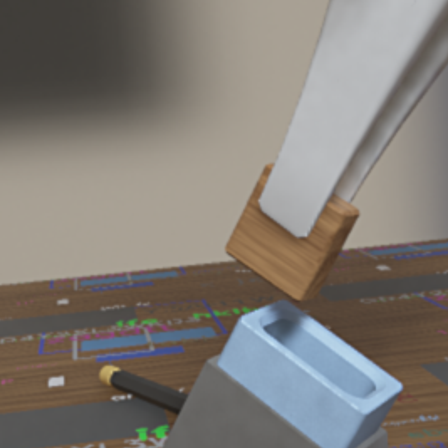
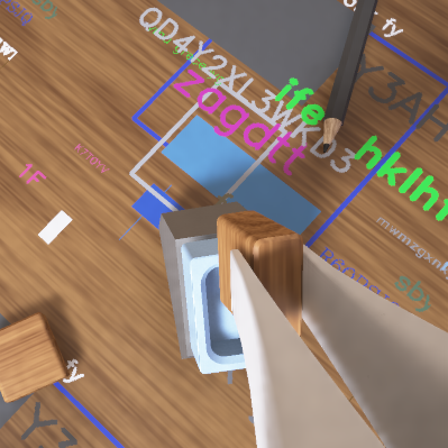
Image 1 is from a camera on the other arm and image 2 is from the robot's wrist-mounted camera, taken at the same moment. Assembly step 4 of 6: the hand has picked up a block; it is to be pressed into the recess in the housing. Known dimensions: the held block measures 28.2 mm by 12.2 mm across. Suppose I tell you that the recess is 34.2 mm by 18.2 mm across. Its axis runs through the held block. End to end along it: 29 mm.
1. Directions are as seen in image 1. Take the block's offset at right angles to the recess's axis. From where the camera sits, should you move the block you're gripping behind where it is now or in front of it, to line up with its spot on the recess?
In front

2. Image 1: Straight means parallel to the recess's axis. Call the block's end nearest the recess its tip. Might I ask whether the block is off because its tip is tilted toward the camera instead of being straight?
Yes

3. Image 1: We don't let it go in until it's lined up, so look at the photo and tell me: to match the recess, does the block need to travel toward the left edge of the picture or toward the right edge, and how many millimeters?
Toward the right edge, 23.3 mm

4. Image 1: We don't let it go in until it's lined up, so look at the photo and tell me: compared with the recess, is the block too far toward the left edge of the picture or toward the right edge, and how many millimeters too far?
Toward the left edge, 23.3 mm

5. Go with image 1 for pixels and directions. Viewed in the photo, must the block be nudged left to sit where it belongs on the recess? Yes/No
No

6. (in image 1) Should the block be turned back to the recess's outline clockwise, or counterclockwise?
counterclockwise
